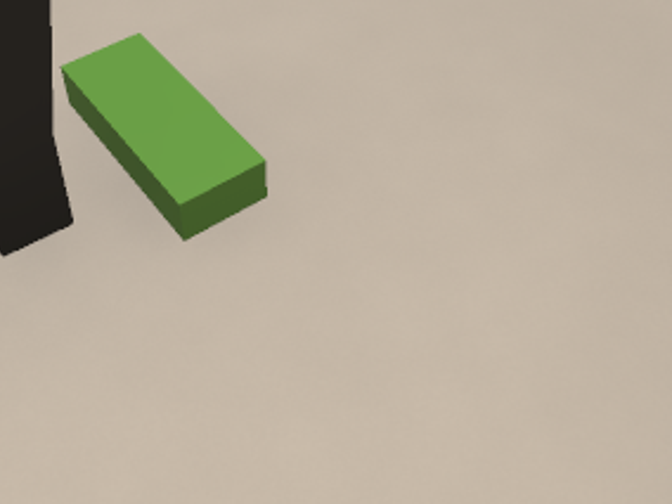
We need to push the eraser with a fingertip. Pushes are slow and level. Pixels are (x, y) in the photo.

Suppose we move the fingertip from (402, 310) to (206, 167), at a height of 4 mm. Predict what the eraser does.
It slides along with almost no turn.
